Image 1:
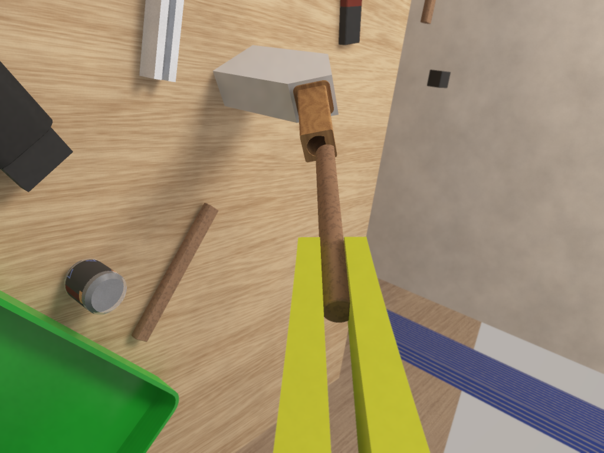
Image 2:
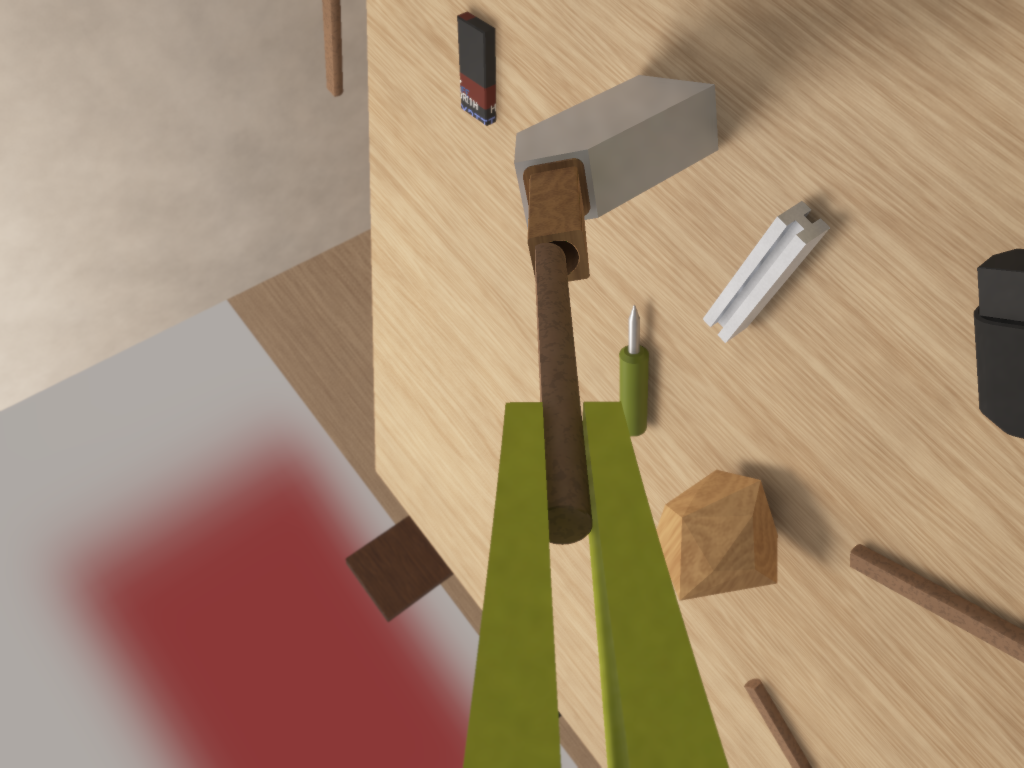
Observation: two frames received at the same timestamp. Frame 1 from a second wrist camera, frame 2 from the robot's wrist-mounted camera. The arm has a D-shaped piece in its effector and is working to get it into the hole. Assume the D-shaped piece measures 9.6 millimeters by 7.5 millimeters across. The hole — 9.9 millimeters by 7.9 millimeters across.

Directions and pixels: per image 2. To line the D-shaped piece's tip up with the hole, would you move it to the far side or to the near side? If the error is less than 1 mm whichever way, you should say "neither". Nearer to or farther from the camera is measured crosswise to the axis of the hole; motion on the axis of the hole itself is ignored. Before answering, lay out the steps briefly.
Image 2: tip at (546, 259), hole at (558, 258)
Image 1: tip at (327, 154), hole at (318, 146)
Let g be the gap along the axis, d the offset away from image 2's camera, and s the offset to the right in image 2
s ≈ -3.2 mm
In image 2 it looks 0.1 mm out along the axis: 0.47 g + 0.89 d + 0.01 s = 0.1
In image 1 it looks 3.6 mm out along the axis: 0.54 g - 0.84 d - 0.06 s = 3.6
Solving: g = 3.6 mm, d = -1.7 mm
Answer: Far side
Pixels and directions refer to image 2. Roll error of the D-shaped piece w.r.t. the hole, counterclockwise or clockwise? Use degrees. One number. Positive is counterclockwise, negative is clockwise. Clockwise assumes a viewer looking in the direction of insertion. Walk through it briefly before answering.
Across its tip, its midline runs from (530, 259) to (561, 259)
Matched to the hole, that would run from (531, 262) to (561, 256)
So it's rolled about 11° clockwise
Answer: -11
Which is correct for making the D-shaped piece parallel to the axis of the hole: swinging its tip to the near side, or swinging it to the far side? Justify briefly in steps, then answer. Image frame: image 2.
Tip at (546, 259)
50 mm back along its center line: (554, 389)
If it were straight, that would be at (546, 380)
The difference has a component of 9.6 px to the far side
At about 4.11 px/mm, that's 9.6 / 4.11 = 2.3 mm
Its tail end leans asin(2.3 / 50) = 3° that way, so its tip points to the near side
Answer: Far side
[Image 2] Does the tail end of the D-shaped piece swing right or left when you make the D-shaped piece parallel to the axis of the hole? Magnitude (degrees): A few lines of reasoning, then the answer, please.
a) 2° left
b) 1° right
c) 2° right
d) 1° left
Tip at (546, 259)
50 mm back along its center line: (554, 389)
If it were straight, that would be at (546, 380)
The difference has a component of 7.7 px right
At about 5.13 px/mm, that's 7.7 / 5.13 = 1.5 mm
Its tail end leans asin(1.5 / 50) = 2° that way, so its tip points left
Answer: a
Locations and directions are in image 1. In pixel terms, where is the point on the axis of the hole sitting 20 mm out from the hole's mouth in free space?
(321, 174)
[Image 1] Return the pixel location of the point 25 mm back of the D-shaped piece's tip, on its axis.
(329, 188)
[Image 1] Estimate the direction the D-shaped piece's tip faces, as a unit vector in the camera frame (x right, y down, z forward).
[0.01, -0.62, 0.78]
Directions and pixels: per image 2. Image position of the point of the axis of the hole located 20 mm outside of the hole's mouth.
(560, 299)
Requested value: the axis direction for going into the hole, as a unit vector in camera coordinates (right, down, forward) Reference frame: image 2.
[0.04, -0.59, 0.81]
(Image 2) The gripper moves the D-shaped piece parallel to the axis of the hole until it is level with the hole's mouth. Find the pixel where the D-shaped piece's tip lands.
(546, 252)
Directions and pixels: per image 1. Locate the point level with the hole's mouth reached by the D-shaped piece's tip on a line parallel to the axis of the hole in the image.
(326, 149)
